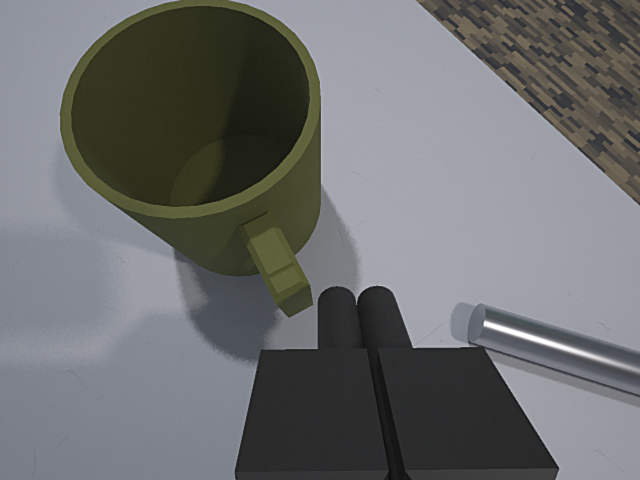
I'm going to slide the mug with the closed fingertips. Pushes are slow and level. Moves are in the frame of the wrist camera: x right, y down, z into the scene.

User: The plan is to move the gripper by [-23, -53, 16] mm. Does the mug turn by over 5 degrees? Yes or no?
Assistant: Yes
